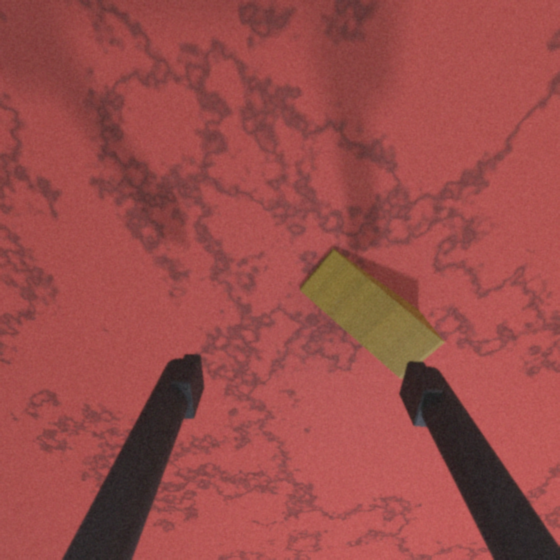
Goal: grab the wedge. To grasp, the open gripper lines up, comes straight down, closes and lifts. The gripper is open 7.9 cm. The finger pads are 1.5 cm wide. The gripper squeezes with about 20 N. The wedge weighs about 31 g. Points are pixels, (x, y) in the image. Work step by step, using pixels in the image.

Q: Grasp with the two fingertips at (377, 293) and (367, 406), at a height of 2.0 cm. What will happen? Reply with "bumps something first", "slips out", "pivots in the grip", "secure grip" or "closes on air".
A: Way in: clear.
The fingers overlap it by 0.8 cm from their tips.
They meet a corner or a slope.
That's too steep for friction to hold.
Answer: slips out
